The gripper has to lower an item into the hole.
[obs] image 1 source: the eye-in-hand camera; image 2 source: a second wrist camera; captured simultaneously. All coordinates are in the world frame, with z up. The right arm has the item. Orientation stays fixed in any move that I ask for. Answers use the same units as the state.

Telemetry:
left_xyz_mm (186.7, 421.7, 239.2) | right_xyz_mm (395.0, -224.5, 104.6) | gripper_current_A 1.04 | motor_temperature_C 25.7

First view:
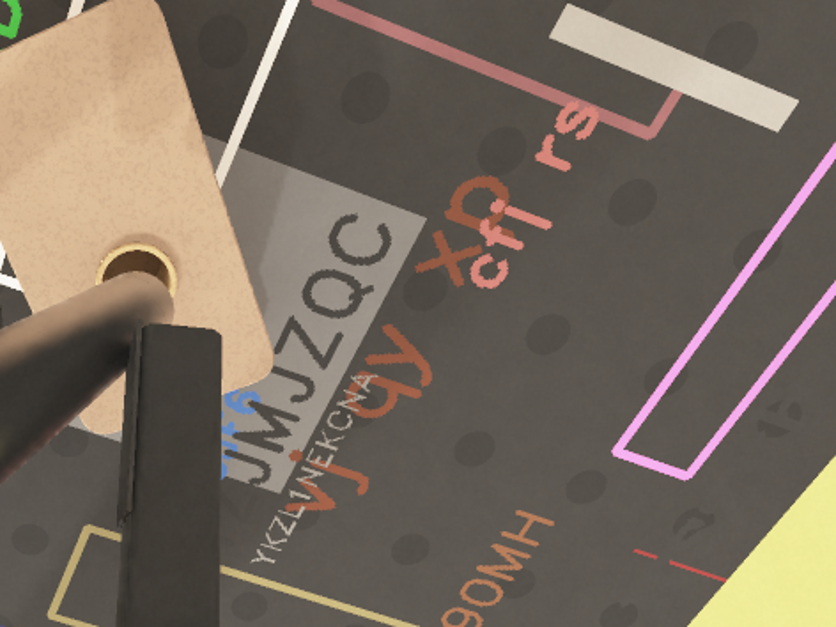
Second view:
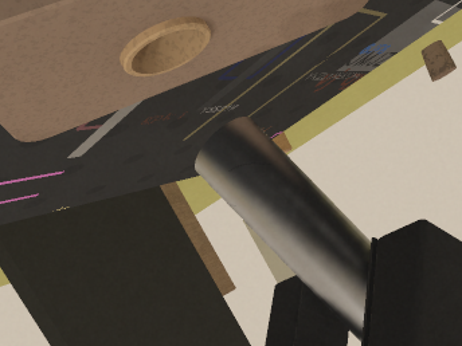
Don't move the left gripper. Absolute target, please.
(186.7, 421.7, 239.2)

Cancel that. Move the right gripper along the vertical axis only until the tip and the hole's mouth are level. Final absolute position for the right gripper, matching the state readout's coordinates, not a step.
(395.0, -224.5, 80.9)
